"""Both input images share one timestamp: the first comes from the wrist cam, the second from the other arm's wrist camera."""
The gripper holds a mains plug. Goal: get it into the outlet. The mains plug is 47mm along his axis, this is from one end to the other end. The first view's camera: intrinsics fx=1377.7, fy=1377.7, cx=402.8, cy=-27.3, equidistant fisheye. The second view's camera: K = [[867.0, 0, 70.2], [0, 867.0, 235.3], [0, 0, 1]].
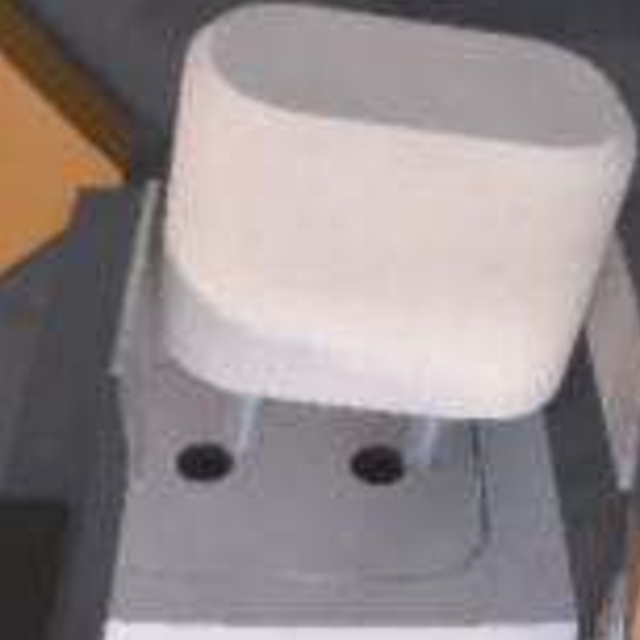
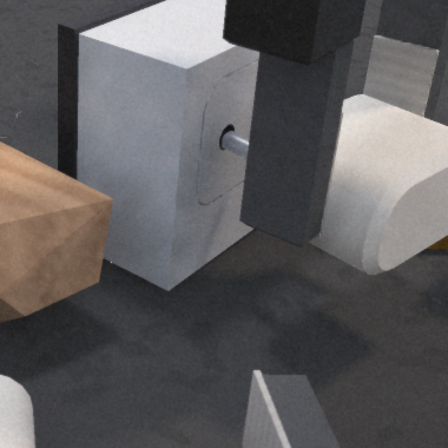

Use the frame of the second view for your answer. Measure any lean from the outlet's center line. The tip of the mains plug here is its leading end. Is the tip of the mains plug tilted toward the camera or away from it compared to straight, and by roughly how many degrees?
Away from the camera, 8°

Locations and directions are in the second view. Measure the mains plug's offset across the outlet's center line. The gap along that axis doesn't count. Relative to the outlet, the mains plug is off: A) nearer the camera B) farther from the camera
A

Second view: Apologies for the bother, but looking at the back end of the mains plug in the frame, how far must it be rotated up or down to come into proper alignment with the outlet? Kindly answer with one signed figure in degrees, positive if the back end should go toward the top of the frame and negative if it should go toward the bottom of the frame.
+4°

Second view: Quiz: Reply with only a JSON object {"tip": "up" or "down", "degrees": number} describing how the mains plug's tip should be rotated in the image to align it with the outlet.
{"tip": "down", "degrees": 4}

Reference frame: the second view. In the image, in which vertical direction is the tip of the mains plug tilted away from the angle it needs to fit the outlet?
Up
